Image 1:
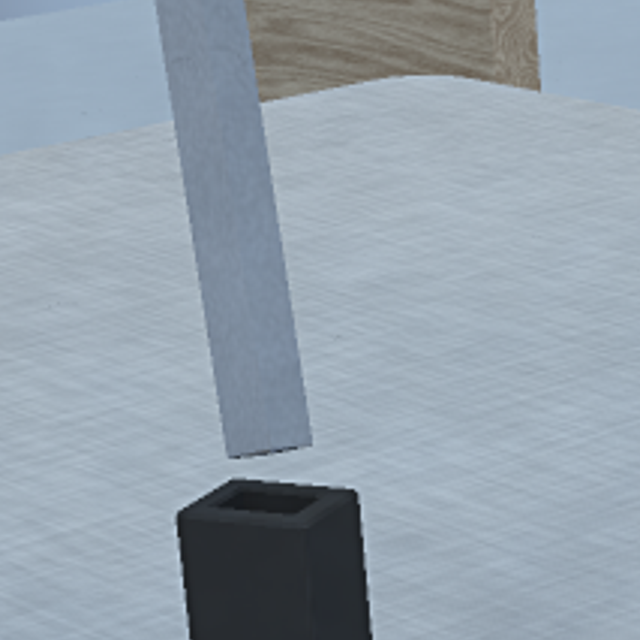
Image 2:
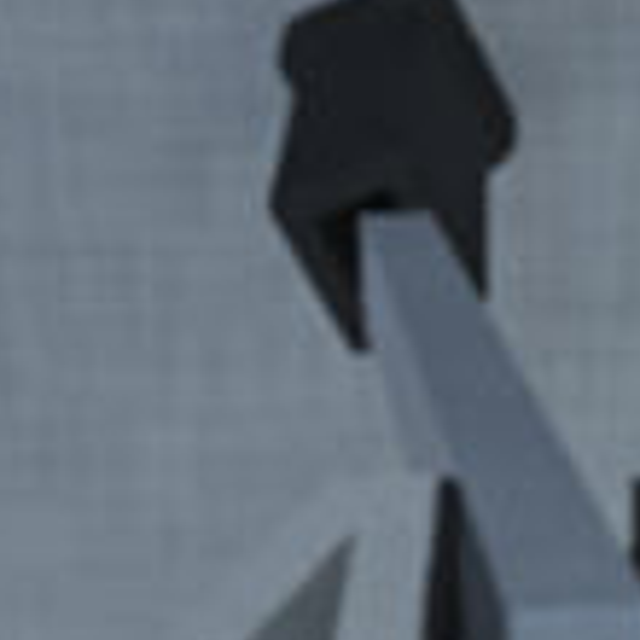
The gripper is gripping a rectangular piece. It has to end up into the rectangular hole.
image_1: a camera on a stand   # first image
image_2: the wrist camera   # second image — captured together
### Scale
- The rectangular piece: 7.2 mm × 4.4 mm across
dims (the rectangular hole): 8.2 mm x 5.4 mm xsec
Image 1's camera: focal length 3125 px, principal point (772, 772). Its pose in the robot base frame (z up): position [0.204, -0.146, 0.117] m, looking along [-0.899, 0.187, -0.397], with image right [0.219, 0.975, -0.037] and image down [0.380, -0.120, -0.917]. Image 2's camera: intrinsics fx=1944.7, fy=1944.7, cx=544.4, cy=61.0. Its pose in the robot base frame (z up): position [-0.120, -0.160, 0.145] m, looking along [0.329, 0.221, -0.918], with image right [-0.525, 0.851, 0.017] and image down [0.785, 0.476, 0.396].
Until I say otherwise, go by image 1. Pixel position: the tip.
(270, 452)
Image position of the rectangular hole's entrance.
(267, 500)
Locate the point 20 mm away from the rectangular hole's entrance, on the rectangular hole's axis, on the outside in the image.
(243, 276)
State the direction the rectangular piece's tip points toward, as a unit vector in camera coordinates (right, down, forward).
[0.14, 0.99, 0.08]
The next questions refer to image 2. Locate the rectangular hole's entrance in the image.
(378, 255)
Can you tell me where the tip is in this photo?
(397, 269)
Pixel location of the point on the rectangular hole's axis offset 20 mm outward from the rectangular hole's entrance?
(356, 426)
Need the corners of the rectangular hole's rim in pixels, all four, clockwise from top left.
(313, 220), (386, 189), (441, 288), (369, 318)
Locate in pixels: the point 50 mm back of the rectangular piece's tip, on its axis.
(504, 528)
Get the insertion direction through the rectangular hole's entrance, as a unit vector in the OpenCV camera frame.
[-0.02, -0.40, 0.92]
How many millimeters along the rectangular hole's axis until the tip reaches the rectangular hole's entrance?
3.8 mm
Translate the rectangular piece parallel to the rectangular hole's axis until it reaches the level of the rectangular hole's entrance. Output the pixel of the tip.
(400, 241)
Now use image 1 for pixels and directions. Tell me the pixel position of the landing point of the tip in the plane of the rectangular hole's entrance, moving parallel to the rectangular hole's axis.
(274, 493)
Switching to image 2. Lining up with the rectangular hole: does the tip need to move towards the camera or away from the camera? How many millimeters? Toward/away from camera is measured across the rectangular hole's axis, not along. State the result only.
away, 1.2 mm
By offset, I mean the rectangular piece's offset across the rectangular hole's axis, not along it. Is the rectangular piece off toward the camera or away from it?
toward
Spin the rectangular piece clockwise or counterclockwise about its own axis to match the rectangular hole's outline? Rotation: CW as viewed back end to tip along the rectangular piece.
counterclockwise
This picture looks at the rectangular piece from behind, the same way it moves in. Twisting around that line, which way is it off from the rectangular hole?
Clockwise.
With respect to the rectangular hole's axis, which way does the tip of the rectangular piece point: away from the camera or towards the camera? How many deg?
away, 18.5°
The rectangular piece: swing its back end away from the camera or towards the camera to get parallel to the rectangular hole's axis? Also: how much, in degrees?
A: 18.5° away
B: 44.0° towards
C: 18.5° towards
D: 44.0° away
A
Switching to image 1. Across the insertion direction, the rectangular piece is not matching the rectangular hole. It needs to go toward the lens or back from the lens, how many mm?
Toward the lens, 1.7 mm.
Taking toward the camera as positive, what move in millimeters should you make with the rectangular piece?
1.7 mm
